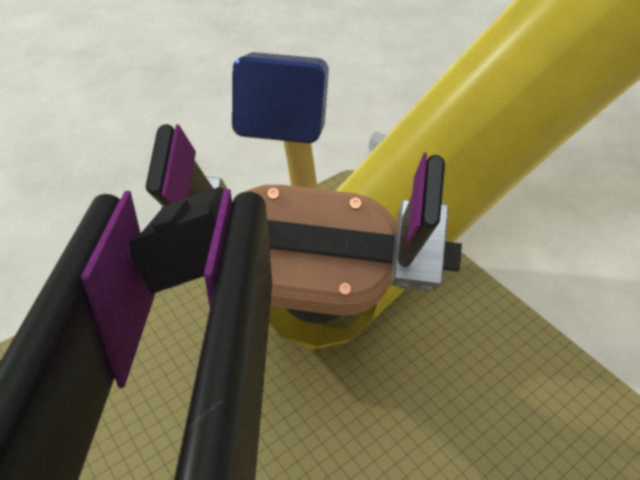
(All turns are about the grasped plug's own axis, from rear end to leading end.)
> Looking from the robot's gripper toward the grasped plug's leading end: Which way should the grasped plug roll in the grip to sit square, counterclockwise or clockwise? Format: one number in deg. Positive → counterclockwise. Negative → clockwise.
-19
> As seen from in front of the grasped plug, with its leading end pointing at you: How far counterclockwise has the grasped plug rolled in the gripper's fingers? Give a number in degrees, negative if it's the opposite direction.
-19
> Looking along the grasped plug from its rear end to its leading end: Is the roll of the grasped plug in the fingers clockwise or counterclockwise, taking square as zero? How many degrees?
counterclockwise, 19 degrees
